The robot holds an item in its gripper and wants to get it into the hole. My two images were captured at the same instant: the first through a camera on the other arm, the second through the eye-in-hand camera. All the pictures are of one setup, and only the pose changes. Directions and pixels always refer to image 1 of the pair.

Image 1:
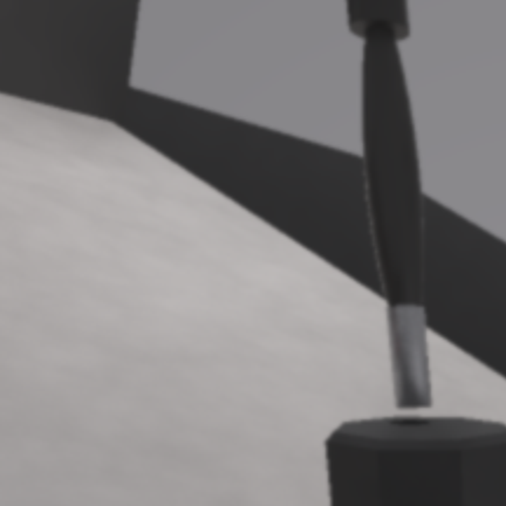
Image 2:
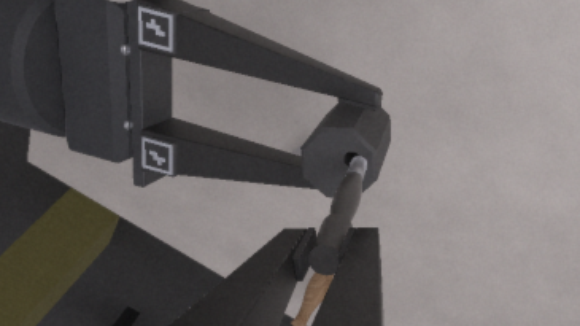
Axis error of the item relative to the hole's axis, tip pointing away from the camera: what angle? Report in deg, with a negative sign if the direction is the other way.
-3

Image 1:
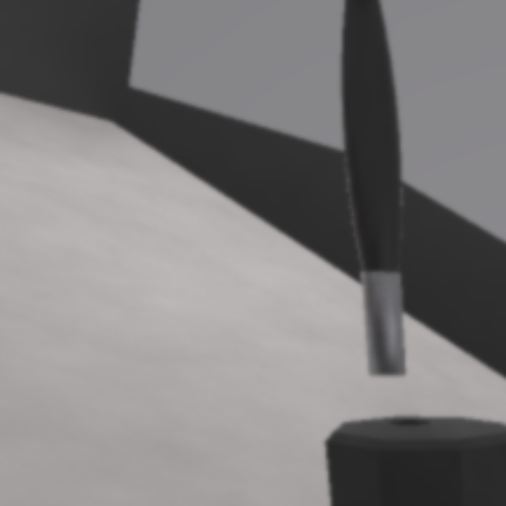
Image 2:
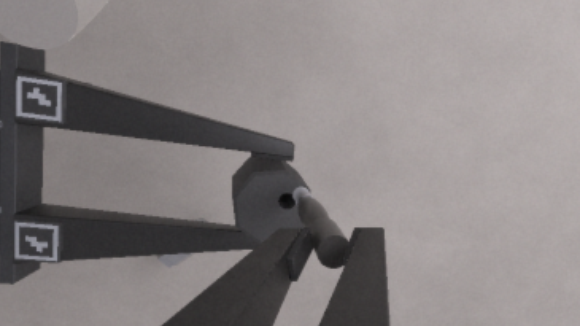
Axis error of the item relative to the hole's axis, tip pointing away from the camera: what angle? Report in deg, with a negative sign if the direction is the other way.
0

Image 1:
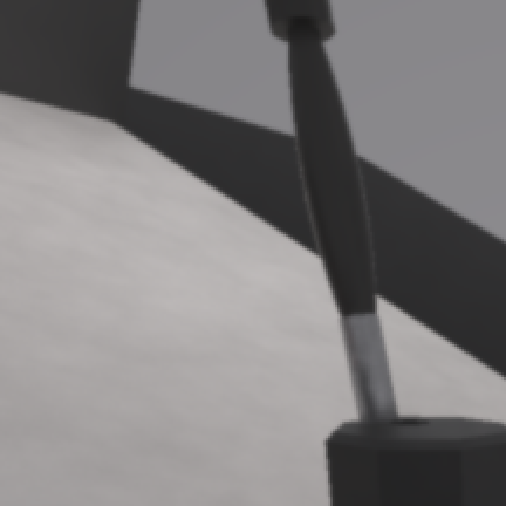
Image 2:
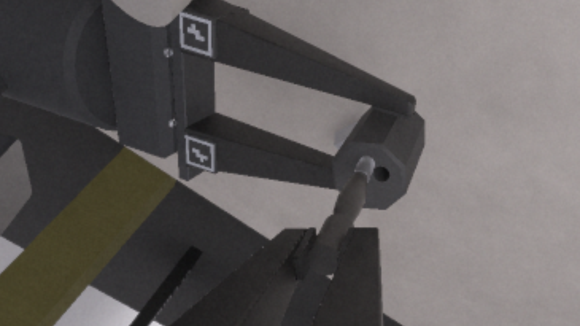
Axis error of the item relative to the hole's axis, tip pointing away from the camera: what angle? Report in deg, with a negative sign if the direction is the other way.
-7

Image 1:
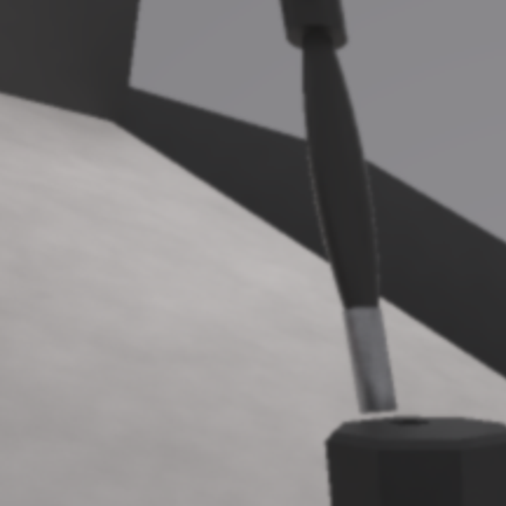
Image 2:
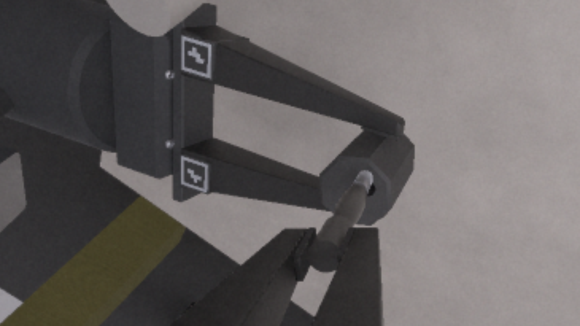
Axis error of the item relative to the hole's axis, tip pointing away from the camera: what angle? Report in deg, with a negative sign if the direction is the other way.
-9

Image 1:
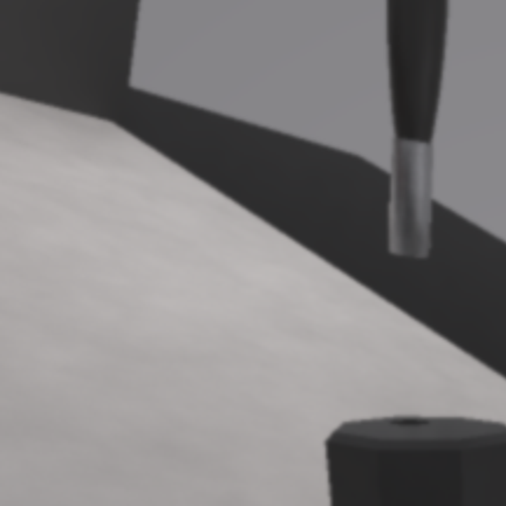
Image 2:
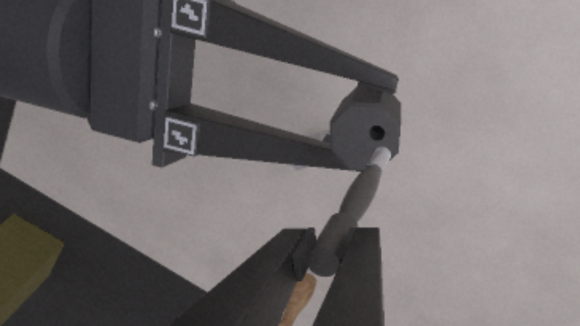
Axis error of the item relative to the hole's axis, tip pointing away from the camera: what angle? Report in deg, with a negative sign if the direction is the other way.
9

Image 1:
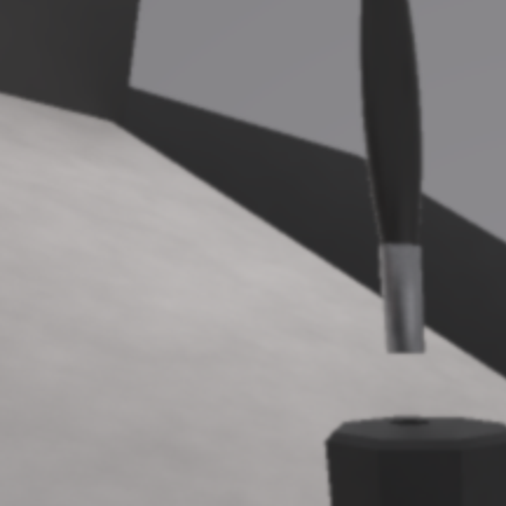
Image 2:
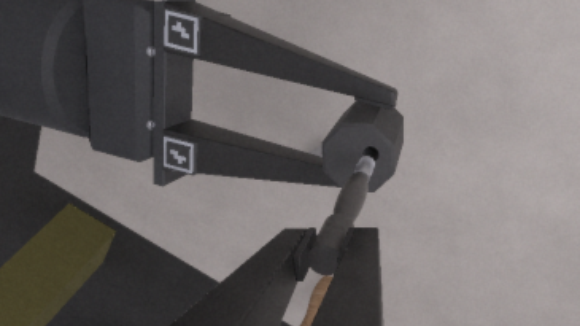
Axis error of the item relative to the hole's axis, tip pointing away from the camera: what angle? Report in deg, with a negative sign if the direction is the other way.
0
